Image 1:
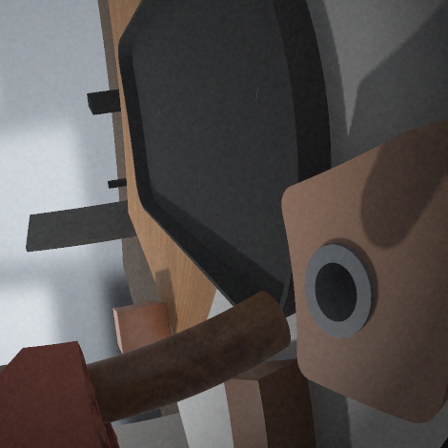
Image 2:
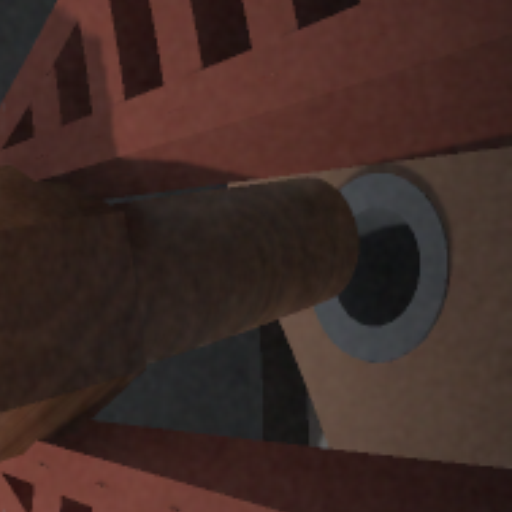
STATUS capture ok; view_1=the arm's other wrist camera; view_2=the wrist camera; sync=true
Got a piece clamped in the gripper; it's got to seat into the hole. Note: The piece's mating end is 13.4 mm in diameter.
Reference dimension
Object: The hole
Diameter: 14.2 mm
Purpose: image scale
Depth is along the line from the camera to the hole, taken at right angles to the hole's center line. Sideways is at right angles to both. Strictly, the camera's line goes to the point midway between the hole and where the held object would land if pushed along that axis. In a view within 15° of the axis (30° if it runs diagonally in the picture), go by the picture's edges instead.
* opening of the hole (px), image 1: [334, 292]
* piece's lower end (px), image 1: [273, 319]
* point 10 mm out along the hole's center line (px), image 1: [304, 309]
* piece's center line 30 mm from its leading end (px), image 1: [131, 383]
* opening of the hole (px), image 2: [375, 266]
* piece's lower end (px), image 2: [311, 239]
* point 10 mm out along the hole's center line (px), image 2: [345, 254]
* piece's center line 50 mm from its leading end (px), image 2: [21, 308]
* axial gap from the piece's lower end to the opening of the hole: 18.4 mm
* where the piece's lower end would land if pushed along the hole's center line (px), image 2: [370, 263]
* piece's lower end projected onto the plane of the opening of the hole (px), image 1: [333, 289]
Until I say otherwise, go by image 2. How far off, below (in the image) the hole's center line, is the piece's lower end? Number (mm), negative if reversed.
-0.1
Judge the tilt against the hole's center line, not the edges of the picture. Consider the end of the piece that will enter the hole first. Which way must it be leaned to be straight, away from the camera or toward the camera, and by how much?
Toward the camera, 5.4°
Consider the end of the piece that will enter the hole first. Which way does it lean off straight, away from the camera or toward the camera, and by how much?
Away from the camera, 5.4°
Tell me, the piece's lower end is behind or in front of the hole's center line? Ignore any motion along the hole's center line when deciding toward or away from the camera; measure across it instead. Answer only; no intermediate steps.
behind
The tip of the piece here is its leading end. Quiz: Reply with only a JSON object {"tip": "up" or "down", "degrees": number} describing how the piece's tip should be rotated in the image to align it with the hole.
{"tip": "down", "degrees": 13.3}
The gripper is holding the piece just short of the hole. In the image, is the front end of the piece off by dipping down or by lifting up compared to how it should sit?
up
